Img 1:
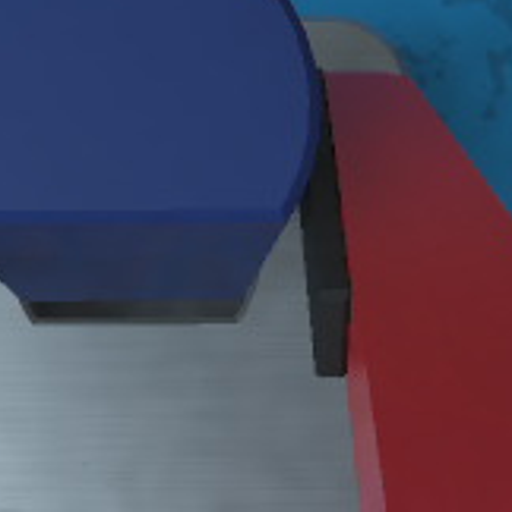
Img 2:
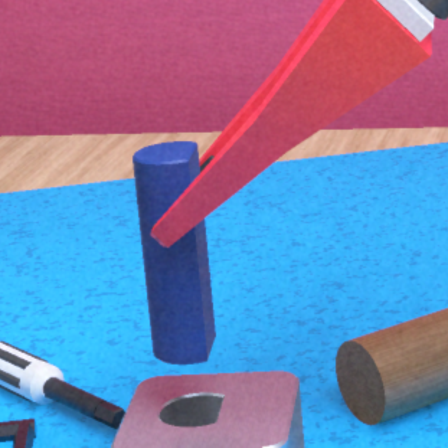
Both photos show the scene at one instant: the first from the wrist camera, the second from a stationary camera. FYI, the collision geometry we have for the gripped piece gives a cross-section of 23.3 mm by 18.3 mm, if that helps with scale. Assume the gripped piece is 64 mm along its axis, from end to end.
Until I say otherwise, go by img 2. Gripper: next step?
It's lined up and straight, so guide it straight in.
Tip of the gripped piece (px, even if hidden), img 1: [131, 223]
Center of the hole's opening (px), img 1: [135, 245]
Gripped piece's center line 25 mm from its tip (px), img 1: [126, 188]
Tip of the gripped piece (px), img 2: [190, 350]
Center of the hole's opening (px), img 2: [197, 409]
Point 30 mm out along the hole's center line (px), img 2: [188, 319]
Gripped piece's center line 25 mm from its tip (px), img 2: [183, 274]
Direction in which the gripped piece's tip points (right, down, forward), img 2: [0.07, 0.97, 0.24]
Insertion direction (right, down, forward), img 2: [0.07, 0.97, 0.25]
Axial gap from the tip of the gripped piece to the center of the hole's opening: 19.7 mm
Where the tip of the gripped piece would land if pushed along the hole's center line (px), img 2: [196, 409]
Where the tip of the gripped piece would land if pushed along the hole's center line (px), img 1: [136, 244]
